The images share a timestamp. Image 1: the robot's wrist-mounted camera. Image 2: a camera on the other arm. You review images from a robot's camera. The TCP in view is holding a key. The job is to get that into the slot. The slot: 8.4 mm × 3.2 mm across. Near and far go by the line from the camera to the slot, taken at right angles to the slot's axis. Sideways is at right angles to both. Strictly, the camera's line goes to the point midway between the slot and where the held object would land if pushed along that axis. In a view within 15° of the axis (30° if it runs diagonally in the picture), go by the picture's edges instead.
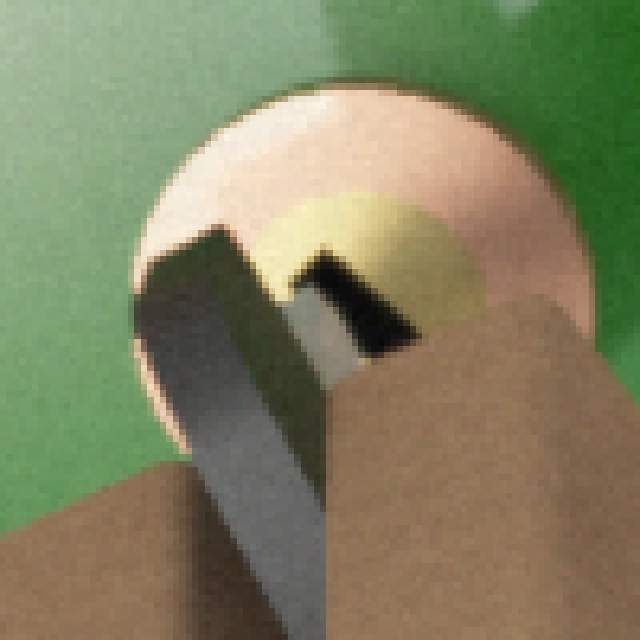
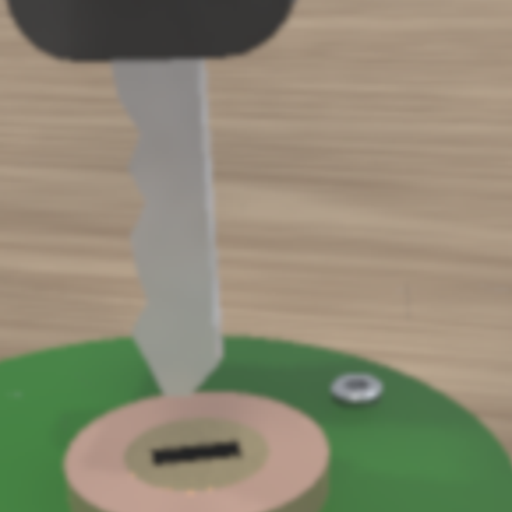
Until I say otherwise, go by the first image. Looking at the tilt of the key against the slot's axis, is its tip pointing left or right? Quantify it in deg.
left, 3°

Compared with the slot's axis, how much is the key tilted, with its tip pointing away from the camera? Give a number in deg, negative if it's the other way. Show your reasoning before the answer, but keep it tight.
If it were straight, the key would be seen about 16° from end-on
It's seen about 10° from end-on
Its tail end leans 16 - 10 = 6° towards the camera, so its tip points away from the camera
Answer: +6

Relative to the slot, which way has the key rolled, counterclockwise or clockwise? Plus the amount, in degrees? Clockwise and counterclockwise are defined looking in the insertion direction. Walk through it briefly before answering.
Across its tip, its midline runs from (304, 354) to (347, 331)
Matched to the slot, that would run from (309, 360) to (342, 325)
So it's rolled about 19° clockwise
Answer: clockwise, 19°

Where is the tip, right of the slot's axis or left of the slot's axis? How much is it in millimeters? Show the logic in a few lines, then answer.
Tip at (326, 343), slot at (361, 316)
Gap along the axis ≈ 7.0 mm
Pushed straight in, it lands at (340, 308)
Its miss has a component of 22.9 px left
Scale that way ≈ 18.85 px/mm
Offset = 22.9 / 18.85 = 1.2 mm
Answer: left, 1.2 mm

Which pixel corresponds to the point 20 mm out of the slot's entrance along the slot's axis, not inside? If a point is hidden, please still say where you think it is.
(320, 421)

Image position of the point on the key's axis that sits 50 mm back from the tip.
(310, 558)

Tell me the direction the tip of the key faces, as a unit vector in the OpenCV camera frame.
[-0.03, -0.17, 0.99]

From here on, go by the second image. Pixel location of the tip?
(180, 390)

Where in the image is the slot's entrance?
(196, 453)

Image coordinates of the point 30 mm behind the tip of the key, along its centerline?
(155, 50)

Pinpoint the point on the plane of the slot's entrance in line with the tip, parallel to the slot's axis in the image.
(185, 457)
